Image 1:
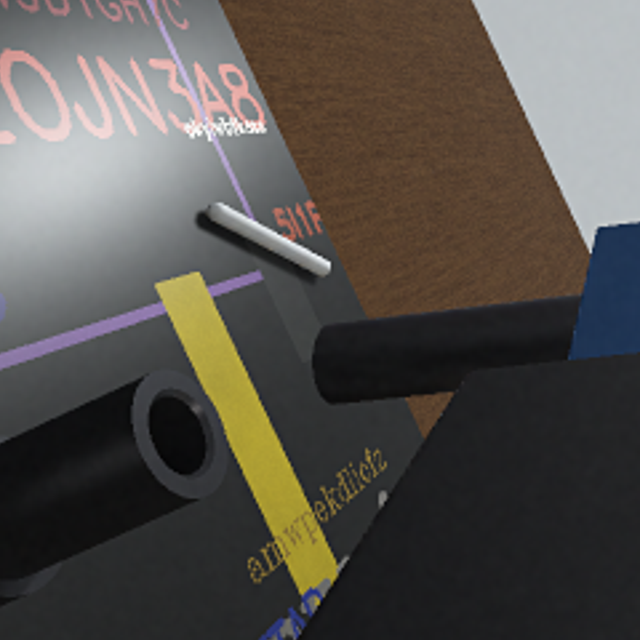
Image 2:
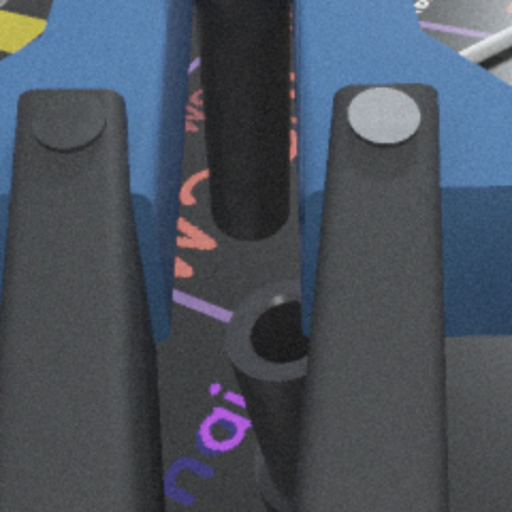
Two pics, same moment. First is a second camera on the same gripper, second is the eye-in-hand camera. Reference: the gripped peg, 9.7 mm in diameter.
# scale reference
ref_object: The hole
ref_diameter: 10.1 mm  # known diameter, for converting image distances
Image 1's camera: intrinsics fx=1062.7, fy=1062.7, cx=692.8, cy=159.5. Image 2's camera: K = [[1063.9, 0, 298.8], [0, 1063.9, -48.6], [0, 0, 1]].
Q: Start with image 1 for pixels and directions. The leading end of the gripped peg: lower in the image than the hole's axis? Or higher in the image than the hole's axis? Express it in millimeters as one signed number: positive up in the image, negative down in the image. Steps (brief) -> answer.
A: Tip at (333, 363), hole at (182, 432)
Gap along the axis ≈ 21.3 mm
Pushed straight in, it lands at (182, 432)
Its miss has a component of 0.1 px down in the image
Scale that way ≈ 8.17 px/mm
Offset = 0.1 / 8.17 = 0.0 mm
So: 0.0
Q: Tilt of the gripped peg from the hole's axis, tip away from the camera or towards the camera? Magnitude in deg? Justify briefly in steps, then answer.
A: If it were straight, the gripped peg would be seen about 63° from end-on
It's seen about 61° from end-on
Its tail end leans 63 - 61 = 2° towards the camera, so its tip points away from the camera
So: 2° away
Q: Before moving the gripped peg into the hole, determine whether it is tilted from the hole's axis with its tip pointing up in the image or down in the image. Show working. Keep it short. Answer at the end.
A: Tip at (333, 363)
20 mm back along its center line: (490, 346)
If it were straight, that would be at (480, 296)
The difference has a component of 49.2 px down in the image
At about 8.49 px/mm, that's 49.2 / 8.49 = 5.8 mm
Its tail end leans asin(5.8 / 20) = 17° that way, so its tip points up in the image
So: up
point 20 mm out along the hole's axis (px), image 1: (324, 368)
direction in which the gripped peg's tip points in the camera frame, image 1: [-0.98, 0.13, 0.16]
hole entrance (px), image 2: (286, 327)
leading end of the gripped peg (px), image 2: (250, 207)
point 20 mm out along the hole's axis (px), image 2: (252, 215)
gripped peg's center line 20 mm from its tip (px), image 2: (246, 99)
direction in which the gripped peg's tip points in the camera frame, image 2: [-0.01, 0.75, 0.66]
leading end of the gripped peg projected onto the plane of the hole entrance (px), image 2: (286, 327)
